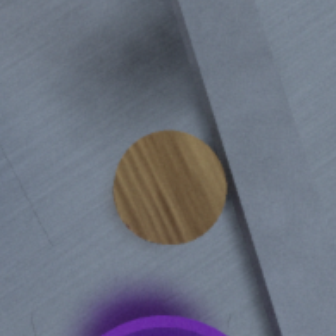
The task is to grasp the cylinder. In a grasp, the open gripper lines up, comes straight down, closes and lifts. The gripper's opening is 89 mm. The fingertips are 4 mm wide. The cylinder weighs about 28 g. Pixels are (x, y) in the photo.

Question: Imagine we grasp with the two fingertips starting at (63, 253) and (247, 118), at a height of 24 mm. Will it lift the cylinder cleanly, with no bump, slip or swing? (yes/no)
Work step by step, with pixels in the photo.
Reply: Way in: clear.
The fingers overlap it by 9 mm from their tips.
Width at the pads: 42 mm
Once gripped, the pads press on it head-on.
Weight: about 28 g
Center of mass: (166, 189), 4 mm horizontally from the middle of where it's gripped
The pads can hold that.
Answer: yes
